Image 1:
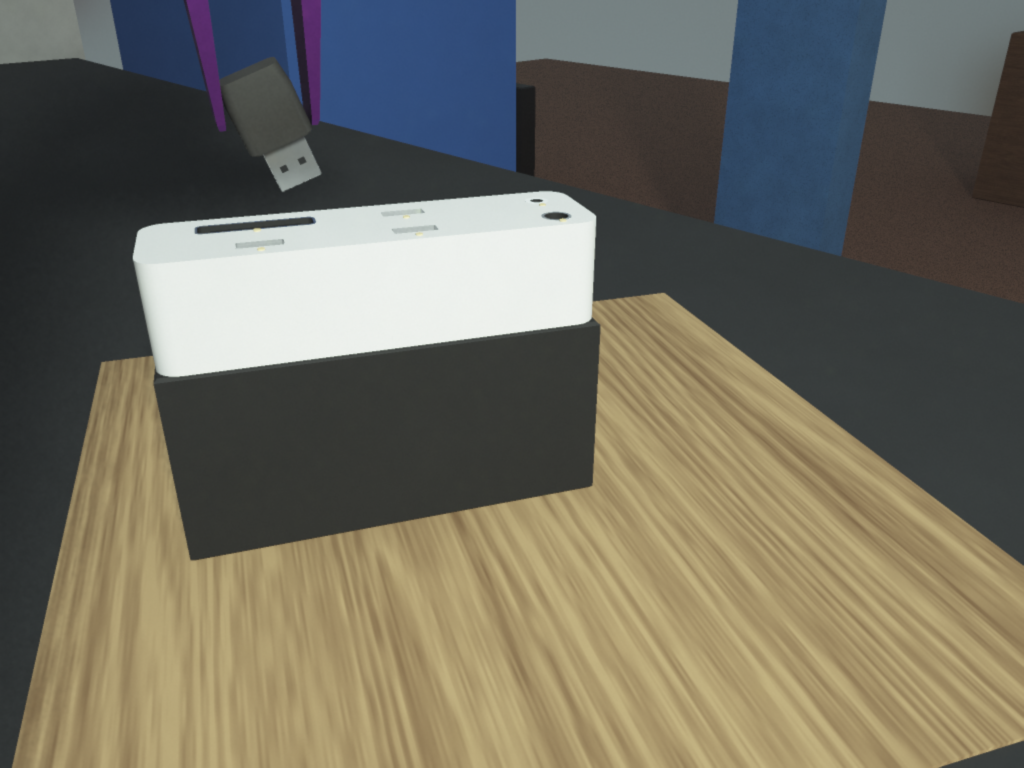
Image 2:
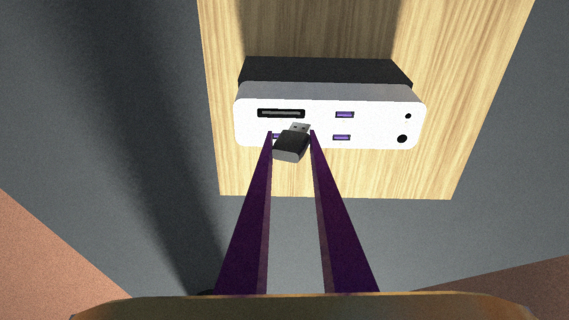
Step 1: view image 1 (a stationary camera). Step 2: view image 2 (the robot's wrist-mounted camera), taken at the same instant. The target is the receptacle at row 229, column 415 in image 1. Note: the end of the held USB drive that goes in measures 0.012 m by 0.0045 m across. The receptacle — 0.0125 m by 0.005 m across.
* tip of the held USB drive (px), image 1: x=300, y=180
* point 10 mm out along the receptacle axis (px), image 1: x=413, y=193
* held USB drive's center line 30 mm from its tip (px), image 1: x=249, y=77
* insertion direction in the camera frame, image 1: [0.00, 0.89, 0.46]
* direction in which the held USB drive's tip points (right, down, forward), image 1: [0.29, 0.73, 0.62]
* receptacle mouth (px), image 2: x=341, y=137
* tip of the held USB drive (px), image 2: x=302, y=125
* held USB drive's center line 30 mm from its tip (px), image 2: x=285, y=154
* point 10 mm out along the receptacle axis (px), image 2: x=343, y=145
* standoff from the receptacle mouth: 12.1 mm
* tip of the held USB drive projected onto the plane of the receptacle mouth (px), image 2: x=301, y=116
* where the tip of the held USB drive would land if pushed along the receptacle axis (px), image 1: x=305, y=223

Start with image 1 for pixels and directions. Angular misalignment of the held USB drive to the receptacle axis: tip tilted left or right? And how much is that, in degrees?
right, 18.6°

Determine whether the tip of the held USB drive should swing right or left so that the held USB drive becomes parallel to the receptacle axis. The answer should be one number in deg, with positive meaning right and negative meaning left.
-18.6

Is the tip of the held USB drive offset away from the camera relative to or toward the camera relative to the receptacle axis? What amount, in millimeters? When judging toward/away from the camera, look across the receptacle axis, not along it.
away, 11.0 mm

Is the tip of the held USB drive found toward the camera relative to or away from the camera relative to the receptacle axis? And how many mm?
away, 11.0 mm

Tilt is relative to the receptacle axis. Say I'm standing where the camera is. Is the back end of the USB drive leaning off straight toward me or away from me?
Toward

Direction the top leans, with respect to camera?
Toward the camera.
